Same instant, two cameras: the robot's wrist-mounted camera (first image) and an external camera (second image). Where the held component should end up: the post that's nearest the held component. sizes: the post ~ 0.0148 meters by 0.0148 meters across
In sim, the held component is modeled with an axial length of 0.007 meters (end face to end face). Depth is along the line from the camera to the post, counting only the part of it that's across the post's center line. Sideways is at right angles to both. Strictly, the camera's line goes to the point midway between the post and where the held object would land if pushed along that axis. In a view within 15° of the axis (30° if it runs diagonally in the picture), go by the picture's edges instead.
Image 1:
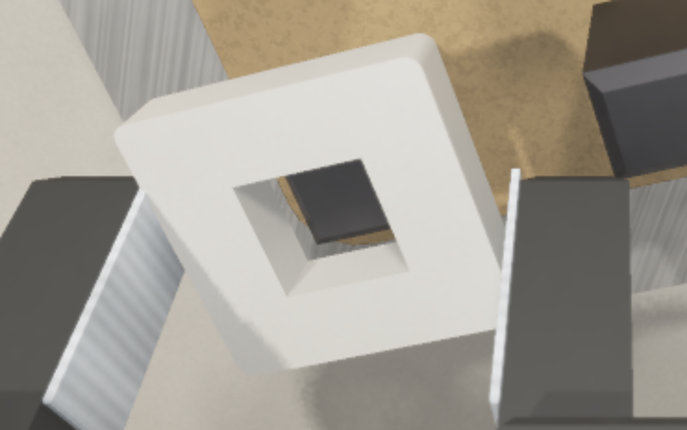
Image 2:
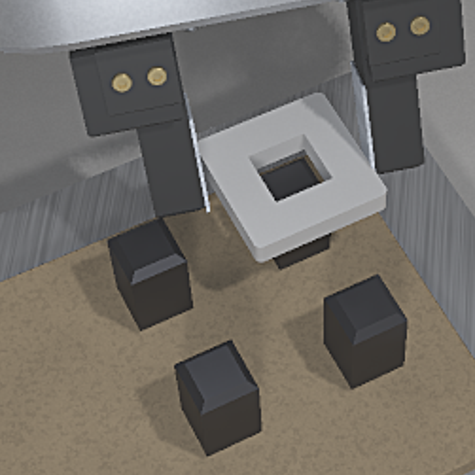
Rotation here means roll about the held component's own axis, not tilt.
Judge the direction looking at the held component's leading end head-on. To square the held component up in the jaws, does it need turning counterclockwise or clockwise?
Counterclockwise

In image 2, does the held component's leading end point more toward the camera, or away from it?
Away

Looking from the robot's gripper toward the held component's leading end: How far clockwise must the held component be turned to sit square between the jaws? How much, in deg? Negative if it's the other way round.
15

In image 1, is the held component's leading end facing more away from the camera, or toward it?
Away
